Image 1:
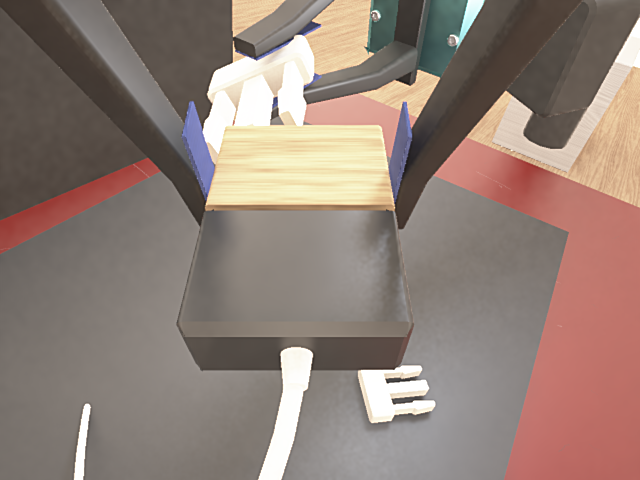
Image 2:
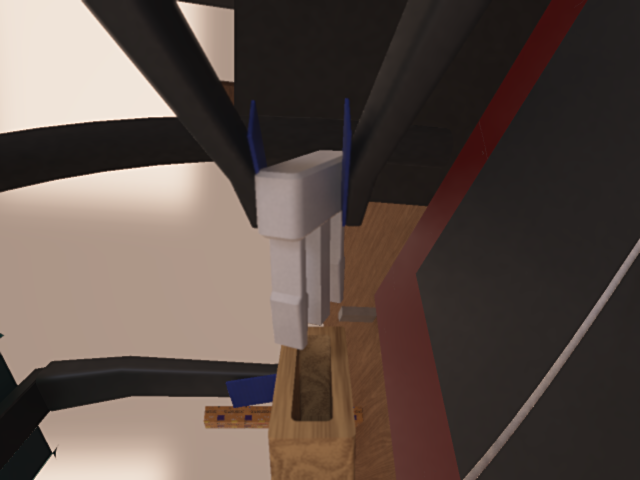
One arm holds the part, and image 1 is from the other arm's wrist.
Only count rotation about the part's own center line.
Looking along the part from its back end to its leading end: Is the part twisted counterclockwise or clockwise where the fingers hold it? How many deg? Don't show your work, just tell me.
Clockwise, 23°
